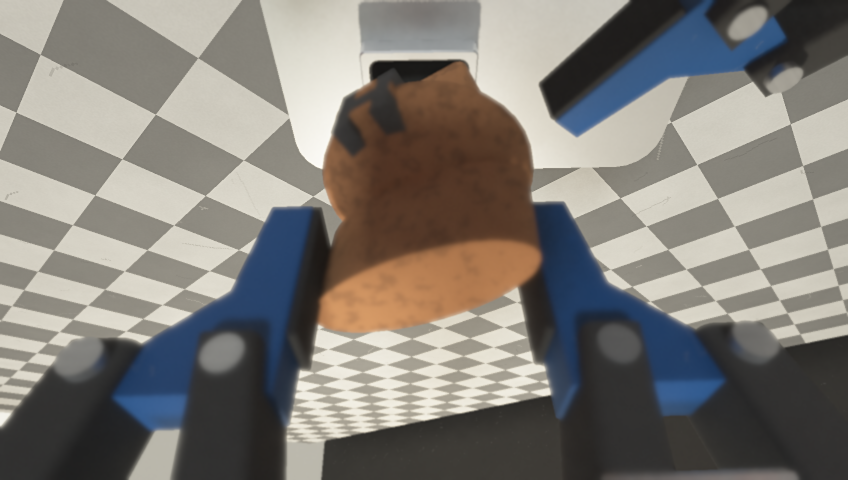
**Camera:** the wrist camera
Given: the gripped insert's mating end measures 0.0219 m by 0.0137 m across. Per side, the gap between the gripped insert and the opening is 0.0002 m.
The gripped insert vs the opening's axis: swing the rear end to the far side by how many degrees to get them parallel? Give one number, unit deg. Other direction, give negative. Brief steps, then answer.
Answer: If it were straight, the gripped insert would be seen about 30° from end-on
It's seen about 31° from end-on
Its rear end leans 31 - 30 = 1° to the far side, so its leading end points to the near side
Answer: -1
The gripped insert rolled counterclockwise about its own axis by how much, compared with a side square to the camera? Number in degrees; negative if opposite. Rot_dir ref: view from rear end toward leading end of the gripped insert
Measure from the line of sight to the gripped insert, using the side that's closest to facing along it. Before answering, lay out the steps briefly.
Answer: Across its leading end, its midline runs from x=393, y=127 to x=475, y=85
Square to the camera, that would run from x=385, y=103 to x=480, y=112
So it's rolled about 36° counterclockwise
Answer: 36
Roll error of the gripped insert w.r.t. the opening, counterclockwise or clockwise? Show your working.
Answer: Across its leading end, its midline runs from x=393, y=127 to x=475, y=85
Matched to the opening, that would run from x=385, y=106 to x=480, y=109
So it's rolled about 31° counterclockwise
Answer: Counterclockwise
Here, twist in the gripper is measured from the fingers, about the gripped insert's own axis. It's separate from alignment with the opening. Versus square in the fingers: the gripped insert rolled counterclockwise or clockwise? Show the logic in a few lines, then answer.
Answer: Across its leading end, its midline runs from x=393, y=127 to x=475, y=85
Square in the fingers, that would run from x=385, y=106 to x=480, y=109
So it's rolled about 31° counterclockwise
Answer: Counterclockwise
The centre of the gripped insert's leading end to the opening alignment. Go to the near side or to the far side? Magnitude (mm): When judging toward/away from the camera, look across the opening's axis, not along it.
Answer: Far side, 2.6 mm
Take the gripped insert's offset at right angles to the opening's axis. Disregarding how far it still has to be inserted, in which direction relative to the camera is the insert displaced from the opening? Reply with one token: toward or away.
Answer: toward
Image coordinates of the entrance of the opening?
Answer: x=419, y=90
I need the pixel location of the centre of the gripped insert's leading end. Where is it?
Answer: x=432, y=107
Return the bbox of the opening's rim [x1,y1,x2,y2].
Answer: [370, 61, 467, 116]
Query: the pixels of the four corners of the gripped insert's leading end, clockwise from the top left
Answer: x=376, y=105, x=460, y=58, x=489, y=109, x=409, y=148
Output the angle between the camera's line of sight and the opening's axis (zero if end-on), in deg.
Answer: 28°
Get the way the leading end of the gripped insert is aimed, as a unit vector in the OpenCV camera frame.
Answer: [0.05, -0.73, 0.68]
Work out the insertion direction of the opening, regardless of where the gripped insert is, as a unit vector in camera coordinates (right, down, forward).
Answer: [-0.03, -0.72, 0.69]
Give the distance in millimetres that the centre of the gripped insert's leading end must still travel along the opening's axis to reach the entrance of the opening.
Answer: 12.7 mm
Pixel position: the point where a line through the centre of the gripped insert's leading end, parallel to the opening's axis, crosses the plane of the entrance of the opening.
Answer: x=431, y=79
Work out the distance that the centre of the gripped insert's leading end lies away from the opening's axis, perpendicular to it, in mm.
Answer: 3.8 mm
